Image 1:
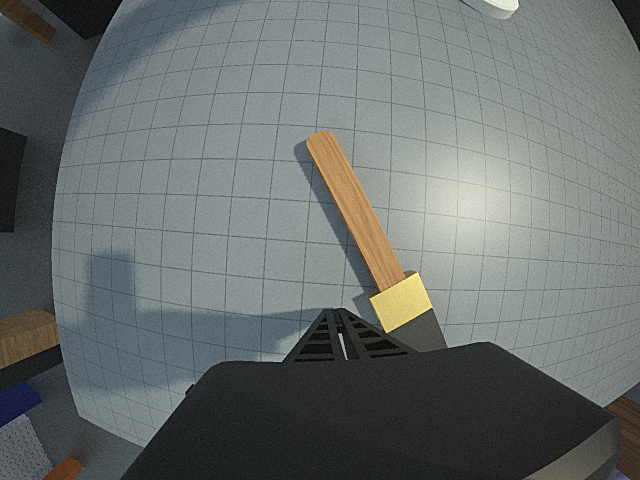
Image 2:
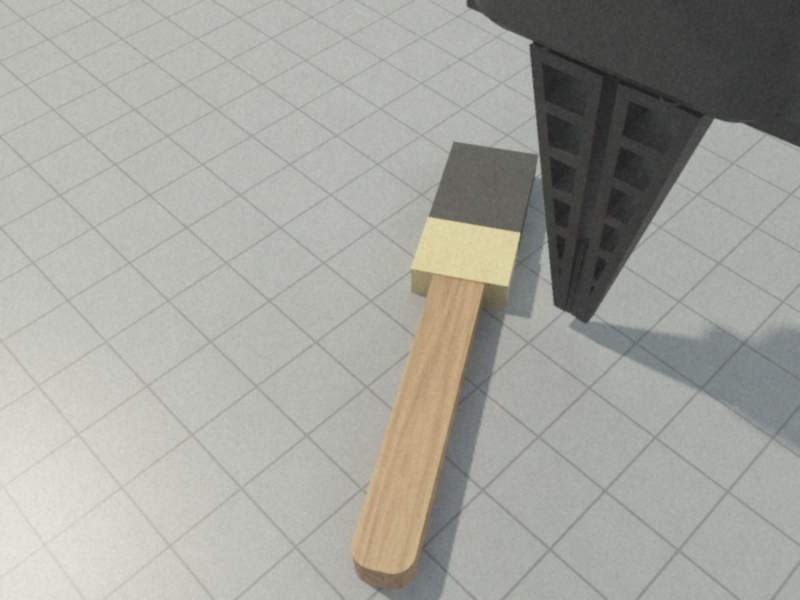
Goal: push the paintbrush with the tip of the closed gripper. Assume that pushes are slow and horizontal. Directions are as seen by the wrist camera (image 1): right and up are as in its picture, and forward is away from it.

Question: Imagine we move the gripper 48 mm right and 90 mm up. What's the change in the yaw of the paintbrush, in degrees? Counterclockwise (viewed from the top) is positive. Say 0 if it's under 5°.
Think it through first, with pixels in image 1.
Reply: The push goes from [334, 311] to [408, 169].
In image 1, it goes mostly up.
The center of mass is at [388, 277].
The push's line passes left of the center of mass.
Pushing up, left of the center of mass, turns it clockwise.
Answer: -30

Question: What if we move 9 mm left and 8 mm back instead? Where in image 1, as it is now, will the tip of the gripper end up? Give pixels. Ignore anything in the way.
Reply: [319, 314]
